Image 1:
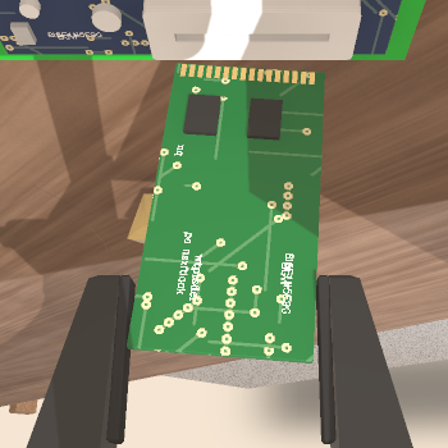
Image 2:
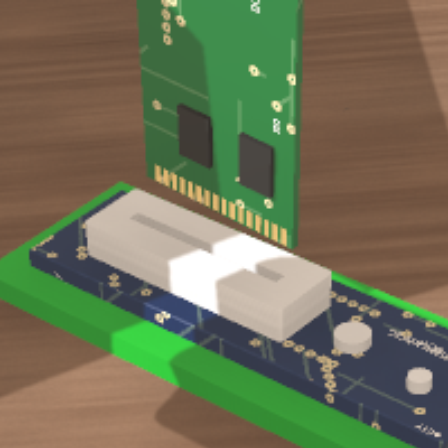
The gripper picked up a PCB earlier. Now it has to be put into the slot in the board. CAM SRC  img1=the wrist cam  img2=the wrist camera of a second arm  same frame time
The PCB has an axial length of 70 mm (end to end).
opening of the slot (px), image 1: (252, 37)
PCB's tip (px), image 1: (250, 69)
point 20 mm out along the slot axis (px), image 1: (251, 111)
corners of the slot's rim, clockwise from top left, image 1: (174, 33), (329, 33), (328, 41), (175, 41)
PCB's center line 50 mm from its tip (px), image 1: (229, 260)
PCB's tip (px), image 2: (220, 210)
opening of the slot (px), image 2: (204, 246)
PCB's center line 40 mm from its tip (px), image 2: (217, 17)
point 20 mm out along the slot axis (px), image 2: (201, 149)
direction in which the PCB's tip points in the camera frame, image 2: [0.08, 0.61, 0.79]
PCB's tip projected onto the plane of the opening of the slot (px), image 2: (221, 236)
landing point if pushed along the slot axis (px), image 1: (250, 50)
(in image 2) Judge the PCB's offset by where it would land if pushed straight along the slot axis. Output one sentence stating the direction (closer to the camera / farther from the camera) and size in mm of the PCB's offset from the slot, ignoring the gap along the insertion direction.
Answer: The PCB is 2.9 mm farther from the camera.
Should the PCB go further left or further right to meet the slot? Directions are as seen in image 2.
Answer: left
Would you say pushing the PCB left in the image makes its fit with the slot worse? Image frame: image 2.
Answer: No
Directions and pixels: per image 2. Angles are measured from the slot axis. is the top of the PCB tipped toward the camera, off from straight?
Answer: yes
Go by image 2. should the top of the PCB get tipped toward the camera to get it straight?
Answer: no
